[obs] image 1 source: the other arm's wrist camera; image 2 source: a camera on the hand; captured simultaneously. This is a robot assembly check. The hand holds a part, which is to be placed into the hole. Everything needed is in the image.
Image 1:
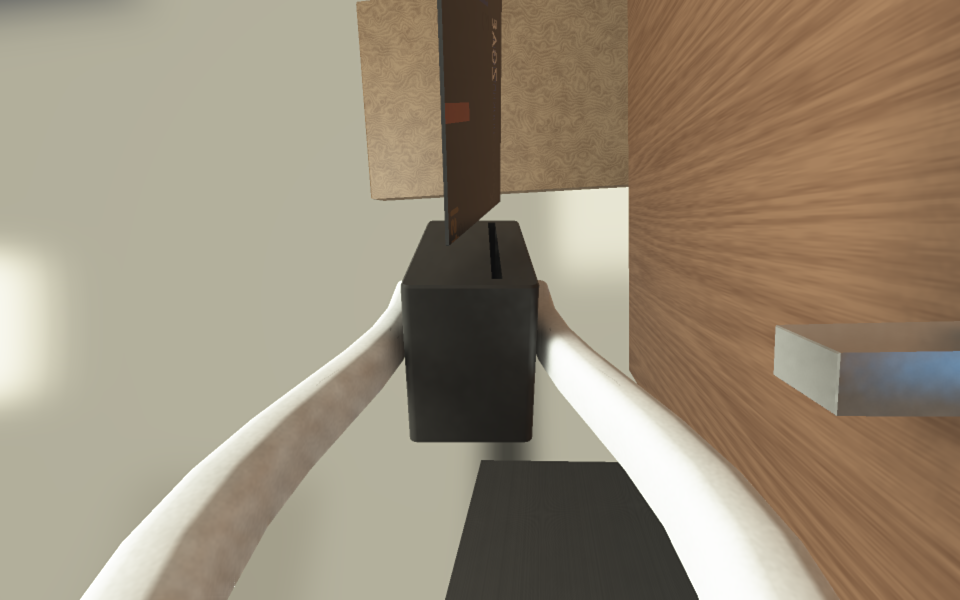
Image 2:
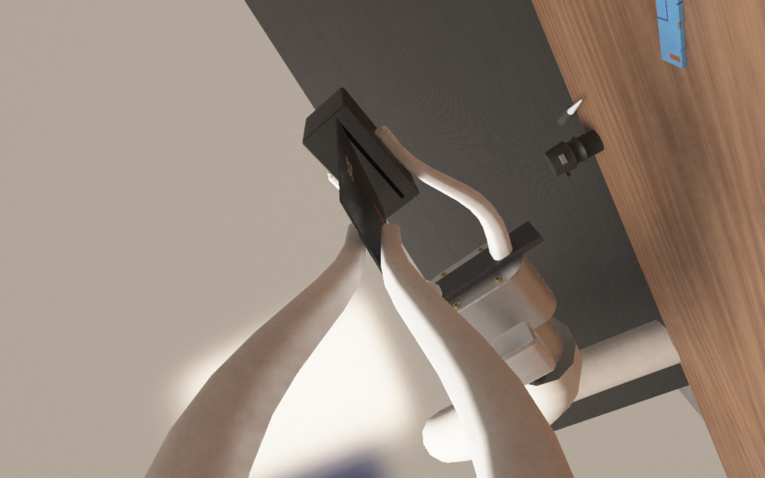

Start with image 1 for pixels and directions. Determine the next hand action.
Turn the part 14° counterclockwise, as seen from its tail end. Move the part 4 mm right and 5 mm to the near side. Then guide it straight in.
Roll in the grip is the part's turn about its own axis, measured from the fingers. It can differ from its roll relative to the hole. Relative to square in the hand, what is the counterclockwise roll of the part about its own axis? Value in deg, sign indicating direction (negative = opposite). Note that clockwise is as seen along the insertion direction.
25
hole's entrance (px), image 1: [493, 245]
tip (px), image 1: [477, 220]
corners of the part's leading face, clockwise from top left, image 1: [447, 244], [496, 203], [499, 203], [451, 244]
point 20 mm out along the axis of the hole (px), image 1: [494, 168]
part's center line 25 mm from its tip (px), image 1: [476, 123]
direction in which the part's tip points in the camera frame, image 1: [0.01, 0.93, 0.37]
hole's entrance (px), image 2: [372, 161]
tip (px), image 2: [360, 164]
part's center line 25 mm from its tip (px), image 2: [364, 186]
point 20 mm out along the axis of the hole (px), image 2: [376, 177]
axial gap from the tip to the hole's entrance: 6 mm
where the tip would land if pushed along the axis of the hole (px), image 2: [359, 160]
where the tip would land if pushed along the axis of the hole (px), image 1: [477, 240]
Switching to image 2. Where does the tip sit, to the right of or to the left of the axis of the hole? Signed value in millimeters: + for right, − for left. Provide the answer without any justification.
-6
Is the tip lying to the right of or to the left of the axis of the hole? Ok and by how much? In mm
6 mm left
